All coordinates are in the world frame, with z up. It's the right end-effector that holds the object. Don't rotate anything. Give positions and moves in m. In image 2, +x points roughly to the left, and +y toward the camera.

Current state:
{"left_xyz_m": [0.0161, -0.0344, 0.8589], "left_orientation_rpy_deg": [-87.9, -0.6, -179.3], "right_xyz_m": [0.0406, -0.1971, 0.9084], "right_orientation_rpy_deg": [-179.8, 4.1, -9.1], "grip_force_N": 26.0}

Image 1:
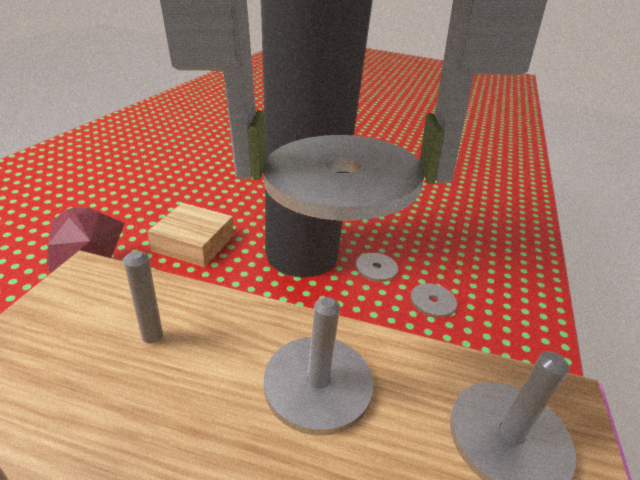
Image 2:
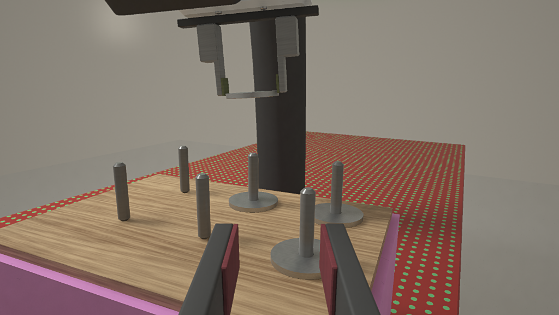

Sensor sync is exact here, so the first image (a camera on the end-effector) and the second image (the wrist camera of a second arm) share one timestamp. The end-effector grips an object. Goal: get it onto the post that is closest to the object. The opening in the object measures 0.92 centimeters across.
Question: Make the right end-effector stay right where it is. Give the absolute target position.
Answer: [0.0406, -0.1971, 0.9084]
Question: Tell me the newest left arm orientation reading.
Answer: [-87.9, -0.6, -179.3]
